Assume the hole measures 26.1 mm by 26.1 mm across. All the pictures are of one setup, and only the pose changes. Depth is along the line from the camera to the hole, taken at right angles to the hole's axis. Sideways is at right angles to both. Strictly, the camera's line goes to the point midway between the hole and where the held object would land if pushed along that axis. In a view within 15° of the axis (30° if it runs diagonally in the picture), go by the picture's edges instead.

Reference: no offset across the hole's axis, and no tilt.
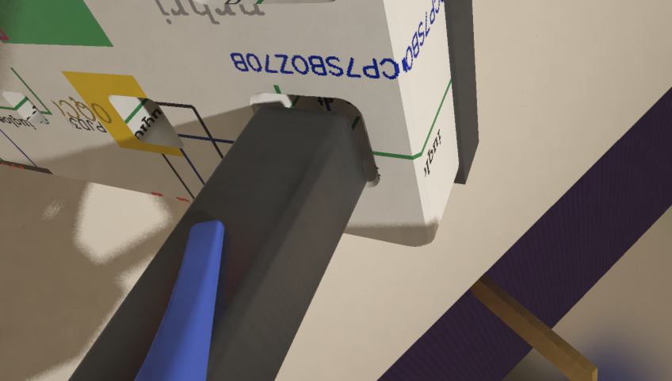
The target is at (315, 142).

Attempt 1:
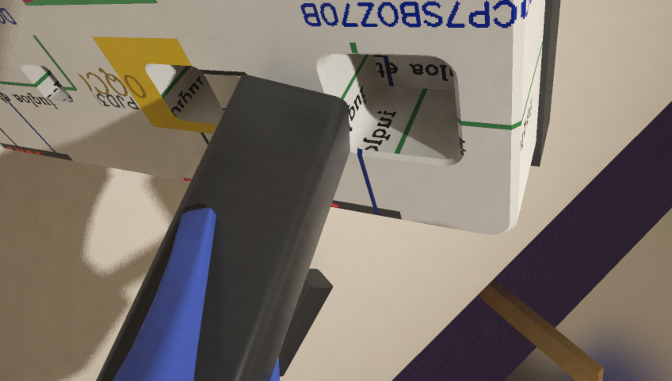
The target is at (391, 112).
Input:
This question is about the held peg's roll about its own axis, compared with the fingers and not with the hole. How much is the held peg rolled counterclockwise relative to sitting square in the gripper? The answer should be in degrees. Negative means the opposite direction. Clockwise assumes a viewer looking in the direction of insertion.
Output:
-16
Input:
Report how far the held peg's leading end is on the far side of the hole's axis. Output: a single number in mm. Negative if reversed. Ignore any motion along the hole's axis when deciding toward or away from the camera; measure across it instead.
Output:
11.8
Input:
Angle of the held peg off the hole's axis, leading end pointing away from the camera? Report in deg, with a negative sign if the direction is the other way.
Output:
-10
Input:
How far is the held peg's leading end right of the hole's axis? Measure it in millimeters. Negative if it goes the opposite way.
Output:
-16.4
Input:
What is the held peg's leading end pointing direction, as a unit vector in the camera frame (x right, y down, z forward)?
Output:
[0.31, -0.88, 0.37]
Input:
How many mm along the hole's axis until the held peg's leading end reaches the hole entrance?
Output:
3.3 mm

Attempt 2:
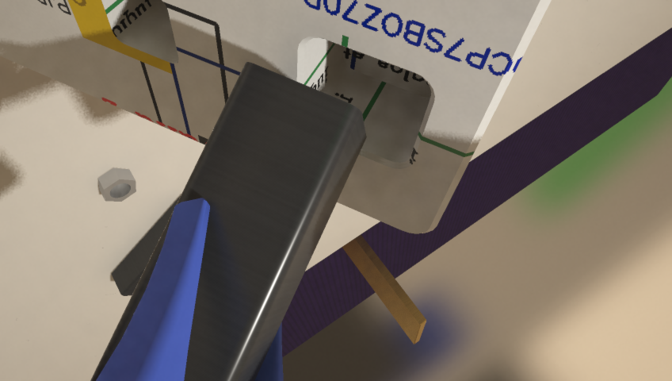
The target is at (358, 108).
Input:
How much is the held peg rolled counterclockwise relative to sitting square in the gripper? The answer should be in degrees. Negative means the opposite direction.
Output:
-24
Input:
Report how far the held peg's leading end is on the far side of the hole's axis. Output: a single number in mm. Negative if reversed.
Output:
-0.6
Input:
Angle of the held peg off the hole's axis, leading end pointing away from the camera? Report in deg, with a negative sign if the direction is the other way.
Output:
-27
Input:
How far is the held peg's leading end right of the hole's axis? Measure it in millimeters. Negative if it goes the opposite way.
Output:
-8.5
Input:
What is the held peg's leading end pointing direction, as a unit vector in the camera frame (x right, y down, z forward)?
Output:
[0.42, -0.90, 0.08]
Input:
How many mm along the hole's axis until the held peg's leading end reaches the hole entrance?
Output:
6.2 mm
